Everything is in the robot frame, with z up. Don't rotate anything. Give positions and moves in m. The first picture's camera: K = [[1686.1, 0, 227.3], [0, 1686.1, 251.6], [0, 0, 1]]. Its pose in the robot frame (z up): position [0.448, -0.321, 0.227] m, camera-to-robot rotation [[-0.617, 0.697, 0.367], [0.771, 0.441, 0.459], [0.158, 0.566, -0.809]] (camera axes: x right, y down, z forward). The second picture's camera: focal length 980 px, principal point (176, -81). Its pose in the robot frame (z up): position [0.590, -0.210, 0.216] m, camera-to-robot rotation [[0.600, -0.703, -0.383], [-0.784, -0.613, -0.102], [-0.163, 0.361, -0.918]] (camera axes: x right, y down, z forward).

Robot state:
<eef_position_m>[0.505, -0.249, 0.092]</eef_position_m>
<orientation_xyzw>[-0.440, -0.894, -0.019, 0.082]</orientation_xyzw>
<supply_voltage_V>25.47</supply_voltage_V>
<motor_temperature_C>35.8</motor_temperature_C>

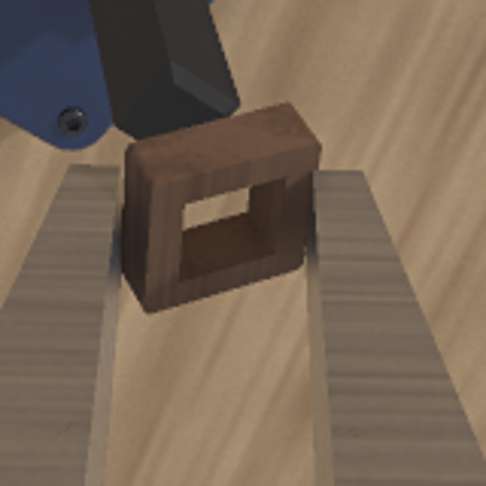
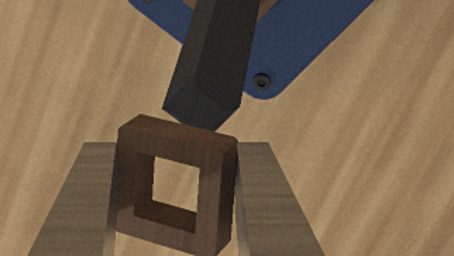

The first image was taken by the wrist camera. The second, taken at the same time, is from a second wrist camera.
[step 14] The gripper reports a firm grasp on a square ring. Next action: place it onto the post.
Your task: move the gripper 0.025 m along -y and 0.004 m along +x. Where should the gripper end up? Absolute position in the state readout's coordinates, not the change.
[0.509, -0.274, 0.092]

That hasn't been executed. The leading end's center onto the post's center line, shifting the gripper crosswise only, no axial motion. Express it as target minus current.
[0.002, 0.001, 0.000]
